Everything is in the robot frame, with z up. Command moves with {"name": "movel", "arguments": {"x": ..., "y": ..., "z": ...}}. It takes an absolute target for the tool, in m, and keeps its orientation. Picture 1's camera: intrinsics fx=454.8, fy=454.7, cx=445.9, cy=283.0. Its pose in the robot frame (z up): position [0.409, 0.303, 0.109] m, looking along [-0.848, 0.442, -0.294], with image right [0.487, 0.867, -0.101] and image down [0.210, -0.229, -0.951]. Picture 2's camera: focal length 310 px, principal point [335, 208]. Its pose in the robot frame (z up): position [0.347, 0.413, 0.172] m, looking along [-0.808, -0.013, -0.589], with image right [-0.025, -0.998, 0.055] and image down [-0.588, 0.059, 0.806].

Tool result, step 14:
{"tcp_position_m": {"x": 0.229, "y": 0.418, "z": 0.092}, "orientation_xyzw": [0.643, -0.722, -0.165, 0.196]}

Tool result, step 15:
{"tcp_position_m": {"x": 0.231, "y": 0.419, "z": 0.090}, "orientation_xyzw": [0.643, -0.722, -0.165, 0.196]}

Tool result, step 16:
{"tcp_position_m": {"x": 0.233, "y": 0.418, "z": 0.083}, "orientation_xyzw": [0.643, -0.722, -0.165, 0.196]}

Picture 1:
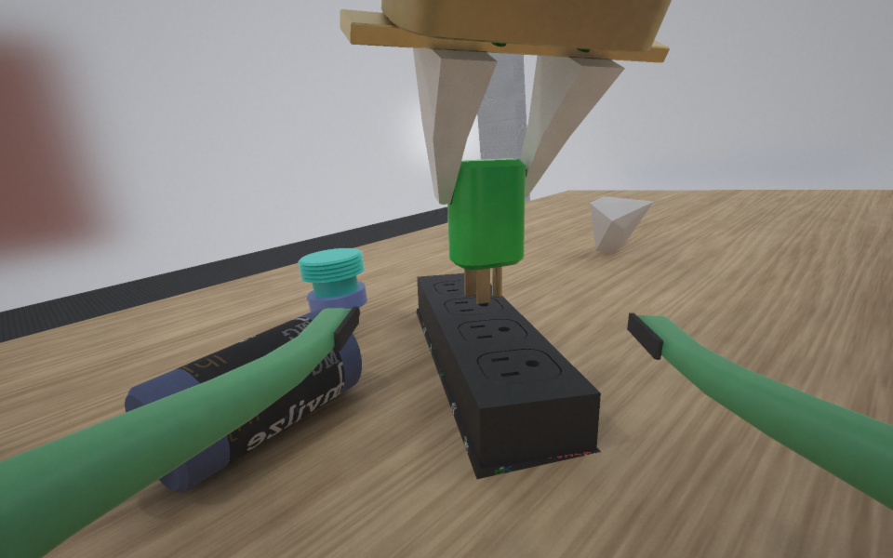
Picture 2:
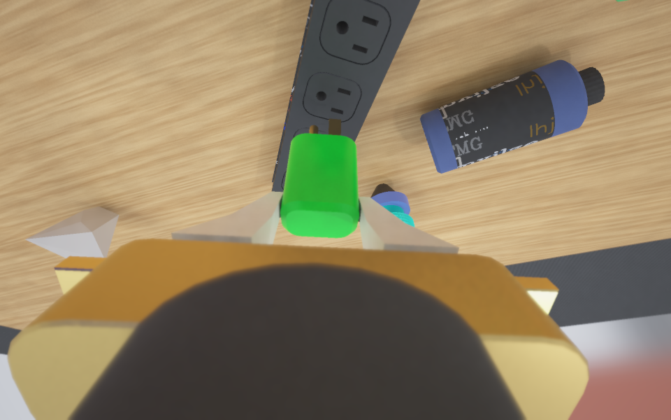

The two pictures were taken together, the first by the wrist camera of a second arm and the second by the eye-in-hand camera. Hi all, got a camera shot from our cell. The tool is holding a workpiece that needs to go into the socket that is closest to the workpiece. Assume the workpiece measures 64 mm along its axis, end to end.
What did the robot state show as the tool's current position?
{"x": 0.233, "y": 0.418, "z": 0.083}
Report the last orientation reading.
[0.643, -0.722, -0.165, 0.196]
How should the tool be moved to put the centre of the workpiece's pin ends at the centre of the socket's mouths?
{"name": "movel", "arguments": {"x": 0.243, "y": 0.413, "z": 0.071}}
